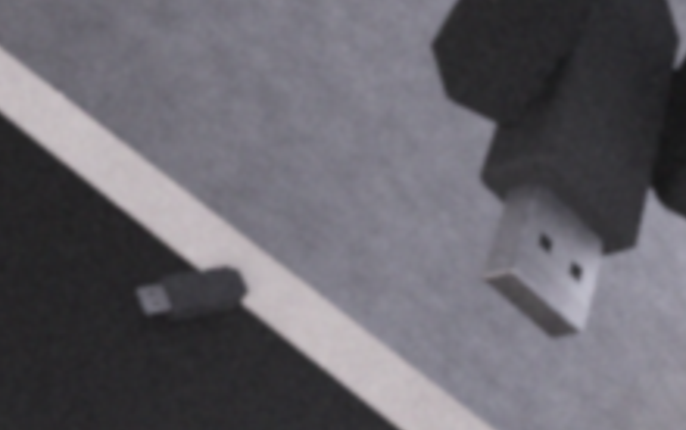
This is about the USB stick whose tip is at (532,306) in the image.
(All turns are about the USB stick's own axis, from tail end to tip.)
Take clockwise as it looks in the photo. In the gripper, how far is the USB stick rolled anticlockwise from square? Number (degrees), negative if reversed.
-18
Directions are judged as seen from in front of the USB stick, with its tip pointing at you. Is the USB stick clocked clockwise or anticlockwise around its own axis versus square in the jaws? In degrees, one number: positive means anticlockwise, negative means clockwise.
-18
